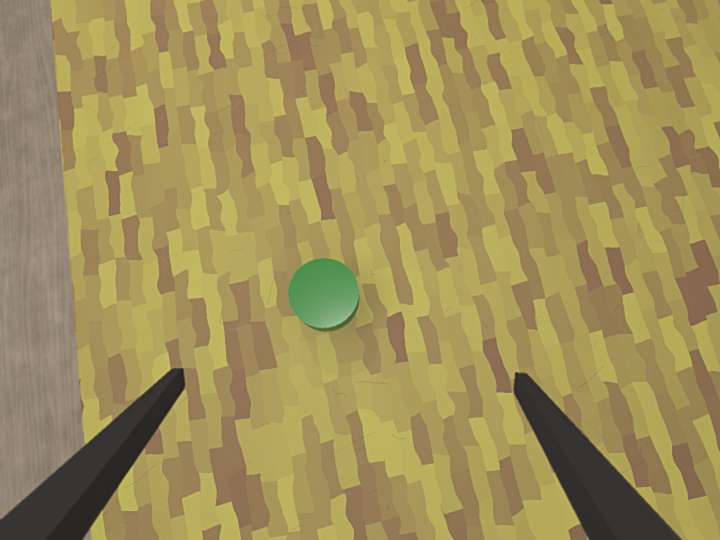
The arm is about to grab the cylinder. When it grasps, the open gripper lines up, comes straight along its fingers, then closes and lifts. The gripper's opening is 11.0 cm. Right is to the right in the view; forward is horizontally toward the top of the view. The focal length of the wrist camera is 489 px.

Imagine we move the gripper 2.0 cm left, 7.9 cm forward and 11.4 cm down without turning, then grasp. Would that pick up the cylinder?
No.

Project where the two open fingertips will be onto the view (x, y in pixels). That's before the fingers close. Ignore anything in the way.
(231, 243) and (414, 245)

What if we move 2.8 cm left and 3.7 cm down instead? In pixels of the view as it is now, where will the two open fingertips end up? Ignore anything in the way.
(149, 377) and (417, 381)

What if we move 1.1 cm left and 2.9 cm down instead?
(183, 377) and (462, 381)

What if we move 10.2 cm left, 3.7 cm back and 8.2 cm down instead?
(32, 457) and (257, 461)

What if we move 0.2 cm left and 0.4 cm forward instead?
(180, 363) and (507, 367)

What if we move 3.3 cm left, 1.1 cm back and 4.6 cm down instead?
(144, 404) and (404, 407)

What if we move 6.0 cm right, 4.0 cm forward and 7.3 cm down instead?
(364, 296) and (587, 298)

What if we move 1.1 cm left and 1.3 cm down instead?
(168, 377) and (473, 381)

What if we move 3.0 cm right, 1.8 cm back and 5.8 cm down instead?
(296, 420) and (547, 424)
